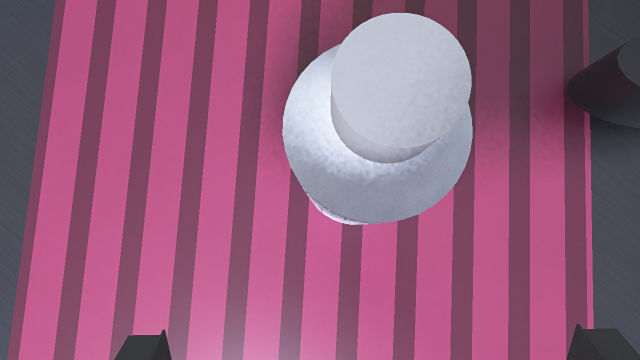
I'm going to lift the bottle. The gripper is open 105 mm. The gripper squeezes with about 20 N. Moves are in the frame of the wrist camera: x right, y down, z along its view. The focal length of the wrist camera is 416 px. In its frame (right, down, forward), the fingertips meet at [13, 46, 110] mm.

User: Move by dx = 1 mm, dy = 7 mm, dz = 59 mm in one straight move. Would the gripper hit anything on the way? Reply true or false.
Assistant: false
